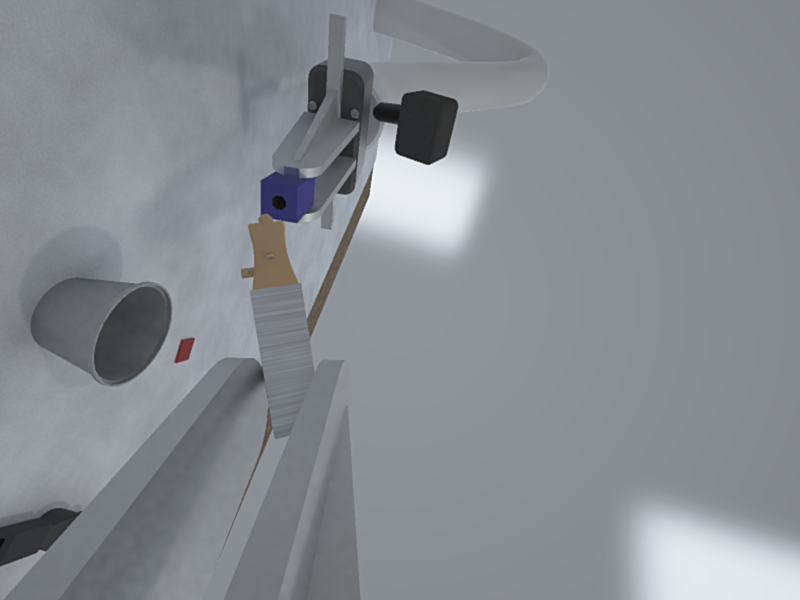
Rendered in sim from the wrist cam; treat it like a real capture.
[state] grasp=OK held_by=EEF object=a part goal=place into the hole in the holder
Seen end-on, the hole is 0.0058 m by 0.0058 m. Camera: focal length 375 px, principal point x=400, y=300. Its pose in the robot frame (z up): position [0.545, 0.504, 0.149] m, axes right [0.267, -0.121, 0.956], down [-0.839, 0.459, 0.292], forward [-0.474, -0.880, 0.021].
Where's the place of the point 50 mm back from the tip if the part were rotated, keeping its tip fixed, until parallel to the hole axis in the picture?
x=201, y=277
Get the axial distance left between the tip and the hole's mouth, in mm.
16.3 mm
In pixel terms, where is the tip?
x=265, y=220
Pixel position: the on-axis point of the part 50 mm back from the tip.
x=276, y=289
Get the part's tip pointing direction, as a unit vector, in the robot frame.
[0.00, -0.89, -0.46]
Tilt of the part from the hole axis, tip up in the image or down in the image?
up
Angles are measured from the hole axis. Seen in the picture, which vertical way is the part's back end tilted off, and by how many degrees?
Down, 6°
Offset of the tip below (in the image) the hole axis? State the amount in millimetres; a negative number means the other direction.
2.4
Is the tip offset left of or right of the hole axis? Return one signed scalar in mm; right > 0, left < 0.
-0.5
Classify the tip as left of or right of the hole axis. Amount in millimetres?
left, 0.5 mm
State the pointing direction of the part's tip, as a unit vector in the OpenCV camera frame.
[-0.34, -0.54, 0.77]
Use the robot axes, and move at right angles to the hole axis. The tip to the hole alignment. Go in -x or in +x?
+x
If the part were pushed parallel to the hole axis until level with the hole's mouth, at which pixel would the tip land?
x=278, y=208
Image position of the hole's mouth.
x=279, y=202
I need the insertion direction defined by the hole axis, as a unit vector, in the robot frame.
[0.00, -0.99, -0.10]
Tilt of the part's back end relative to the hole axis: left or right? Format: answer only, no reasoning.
right
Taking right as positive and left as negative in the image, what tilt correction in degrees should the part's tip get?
21°
